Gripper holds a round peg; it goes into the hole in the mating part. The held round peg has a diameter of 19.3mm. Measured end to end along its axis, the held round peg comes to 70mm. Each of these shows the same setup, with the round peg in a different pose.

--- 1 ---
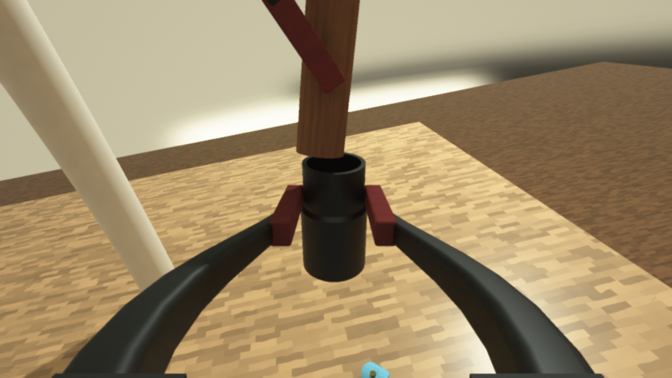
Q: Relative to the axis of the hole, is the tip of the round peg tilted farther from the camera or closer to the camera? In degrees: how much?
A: 9 degrees closer
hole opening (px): [333, 162]
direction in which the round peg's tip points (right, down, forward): [-0.10, 0.95, 0.29]

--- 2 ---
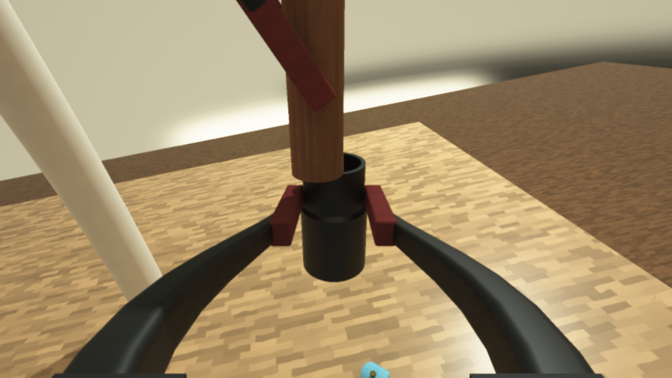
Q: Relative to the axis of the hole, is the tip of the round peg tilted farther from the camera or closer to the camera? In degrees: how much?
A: 0 degrees
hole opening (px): [333, 162]
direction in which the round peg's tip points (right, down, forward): [0.00, 0.90, 0.44]

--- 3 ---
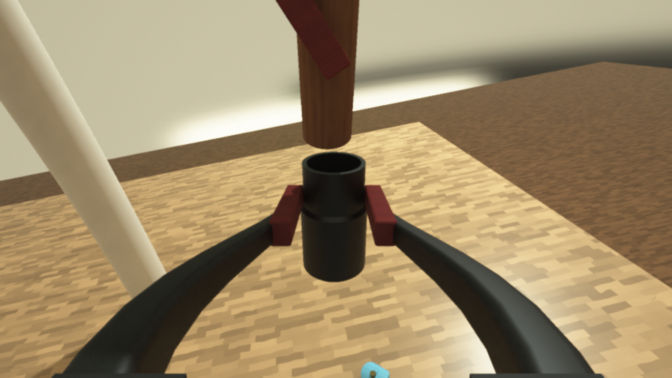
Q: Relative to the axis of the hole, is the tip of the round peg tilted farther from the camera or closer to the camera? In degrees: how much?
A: 19 degrees farther
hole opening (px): [333, 162]
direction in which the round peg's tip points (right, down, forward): [-0.02, 0.71, 0.70]

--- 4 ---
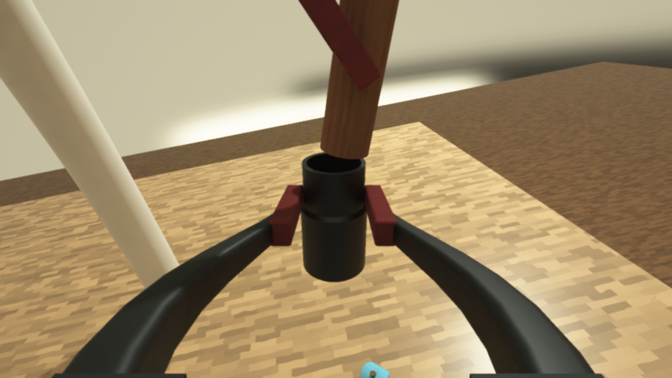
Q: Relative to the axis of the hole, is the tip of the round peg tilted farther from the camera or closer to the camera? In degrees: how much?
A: 0 degrees
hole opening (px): [333, 162]
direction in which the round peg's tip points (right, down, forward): [-0.15, 0.89, 0.43]

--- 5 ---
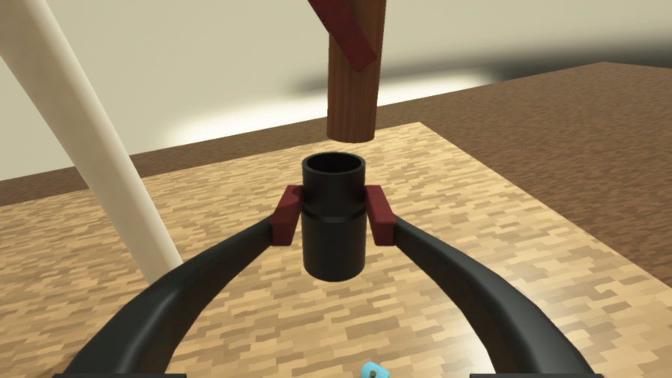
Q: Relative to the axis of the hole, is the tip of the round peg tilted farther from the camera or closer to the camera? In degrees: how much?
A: 1 degree farther
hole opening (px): [333, 162]
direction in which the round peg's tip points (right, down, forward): [-0.04, 0.89, 0.45]
